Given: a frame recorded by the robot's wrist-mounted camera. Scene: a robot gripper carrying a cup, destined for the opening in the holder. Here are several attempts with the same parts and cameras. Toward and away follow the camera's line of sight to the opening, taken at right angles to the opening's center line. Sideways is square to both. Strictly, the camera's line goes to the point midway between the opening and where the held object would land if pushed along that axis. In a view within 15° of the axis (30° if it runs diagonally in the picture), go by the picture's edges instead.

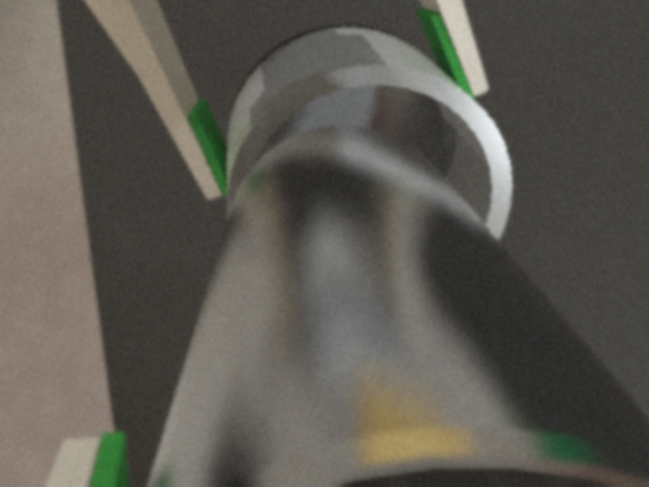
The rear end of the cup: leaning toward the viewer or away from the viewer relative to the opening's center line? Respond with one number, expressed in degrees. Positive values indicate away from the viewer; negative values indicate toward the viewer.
-3
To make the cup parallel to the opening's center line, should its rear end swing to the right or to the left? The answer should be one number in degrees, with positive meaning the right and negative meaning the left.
3
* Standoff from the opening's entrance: 8.2 mm

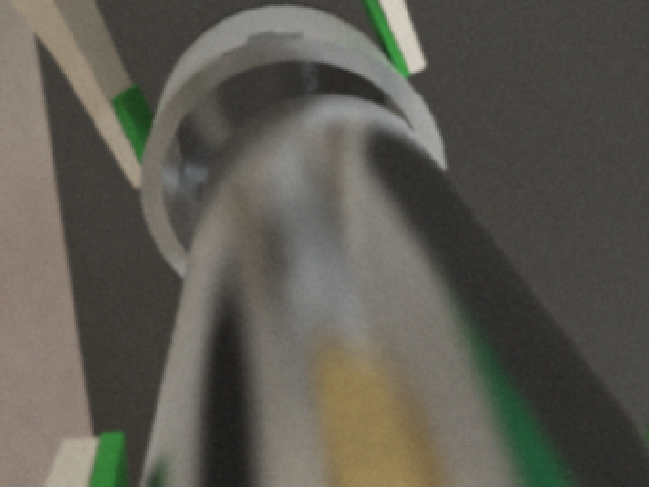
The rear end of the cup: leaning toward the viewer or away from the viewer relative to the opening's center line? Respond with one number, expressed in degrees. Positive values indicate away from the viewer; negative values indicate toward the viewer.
6
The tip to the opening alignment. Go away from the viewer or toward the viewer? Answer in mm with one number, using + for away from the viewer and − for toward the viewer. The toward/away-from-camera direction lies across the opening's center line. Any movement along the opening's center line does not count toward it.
-2.1
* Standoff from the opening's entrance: 2.7 mm

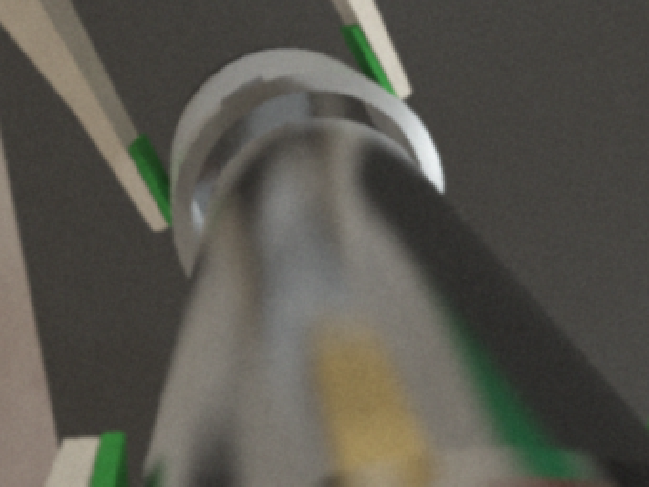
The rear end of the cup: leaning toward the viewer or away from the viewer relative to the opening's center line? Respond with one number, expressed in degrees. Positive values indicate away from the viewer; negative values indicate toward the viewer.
3
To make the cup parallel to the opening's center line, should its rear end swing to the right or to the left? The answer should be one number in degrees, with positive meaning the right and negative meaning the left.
9
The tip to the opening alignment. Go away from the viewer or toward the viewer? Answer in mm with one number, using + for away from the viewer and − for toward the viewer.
2.4
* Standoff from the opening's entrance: 11.7 mm

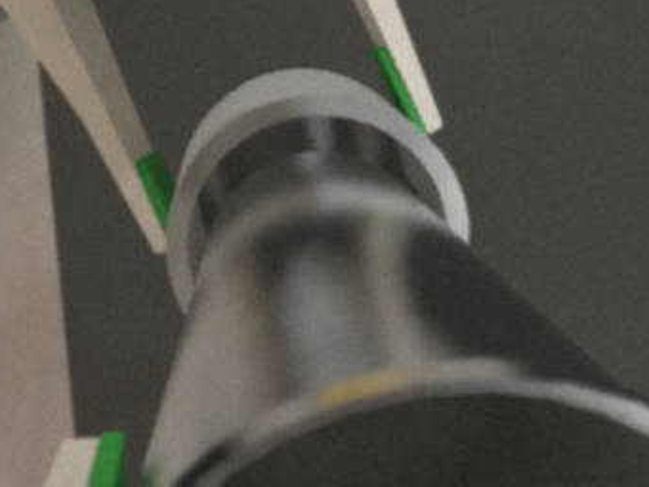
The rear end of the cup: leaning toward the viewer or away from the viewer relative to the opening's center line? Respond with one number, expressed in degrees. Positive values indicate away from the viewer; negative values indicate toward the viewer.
0
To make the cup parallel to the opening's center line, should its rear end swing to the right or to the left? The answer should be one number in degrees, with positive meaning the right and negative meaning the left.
0
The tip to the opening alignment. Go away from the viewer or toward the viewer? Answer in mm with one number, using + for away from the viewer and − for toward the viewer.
-3.4
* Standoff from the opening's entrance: 0.2 mm
